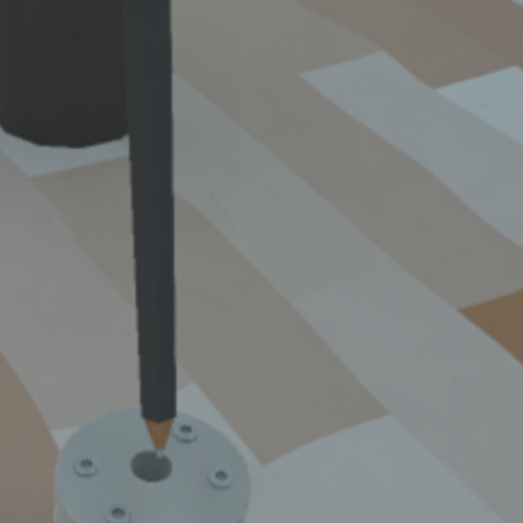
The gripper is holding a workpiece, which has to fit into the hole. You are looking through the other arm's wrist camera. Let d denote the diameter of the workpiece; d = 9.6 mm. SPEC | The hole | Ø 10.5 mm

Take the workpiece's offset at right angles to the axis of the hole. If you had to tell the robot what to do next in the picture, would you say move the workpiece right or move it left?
I'd say move it left.

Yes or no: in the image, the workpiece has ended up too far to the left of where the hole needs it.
No

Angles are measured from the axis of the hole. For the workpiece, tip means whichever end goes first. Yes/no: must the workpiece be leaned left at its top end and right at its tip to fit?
no

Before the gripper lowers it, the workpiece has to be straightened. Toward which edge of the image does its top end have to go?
Right

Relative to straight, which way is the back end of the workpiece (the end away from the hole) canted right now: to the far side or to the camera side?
Far side

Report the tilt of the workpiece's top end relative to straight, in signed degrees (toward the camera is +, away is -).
-6°

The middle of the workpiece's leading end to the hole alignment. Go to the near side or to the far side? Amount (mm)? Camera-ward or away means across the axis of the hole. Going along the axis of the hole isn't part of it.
Near side, 2.0 mm

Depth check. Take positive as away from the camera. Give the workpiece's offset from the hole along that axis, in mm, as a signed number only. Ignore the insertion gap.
+2.0
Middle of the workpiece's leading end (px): [160, 457]
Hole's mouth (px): [151, 466]
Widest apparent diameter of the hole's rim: 43 px
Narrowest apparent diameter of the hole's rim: 31 px
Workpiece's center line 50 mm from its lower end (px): [155, 280]
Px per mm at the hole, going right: 4.1
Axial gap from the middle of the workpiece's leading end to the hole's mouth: 1.5 mm
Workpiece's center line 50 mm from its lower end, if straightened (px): [183, 297]
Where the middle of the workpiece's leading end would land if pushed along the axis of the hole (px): [159, 461]
